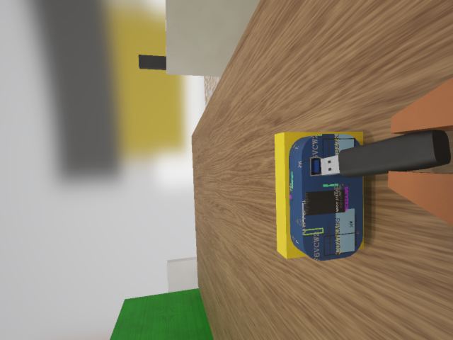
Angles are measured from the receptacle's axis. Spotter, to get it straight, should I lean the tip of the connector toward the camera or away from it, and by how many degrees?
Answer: Away from the camera, 10°

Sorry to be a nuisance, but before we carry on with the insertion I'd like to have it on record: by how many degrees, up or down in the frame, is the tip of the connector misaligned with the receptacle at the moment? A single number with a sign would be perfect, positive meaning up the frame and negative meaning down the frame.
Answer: -10°

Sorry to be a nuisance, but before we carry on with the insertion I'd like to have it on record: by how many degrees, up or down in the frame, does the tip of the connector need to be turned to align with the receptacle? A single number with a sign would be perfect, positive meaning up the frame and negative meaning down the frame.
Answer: +10°

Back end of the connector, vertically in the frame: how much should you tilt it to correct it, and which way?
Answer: 10°, down
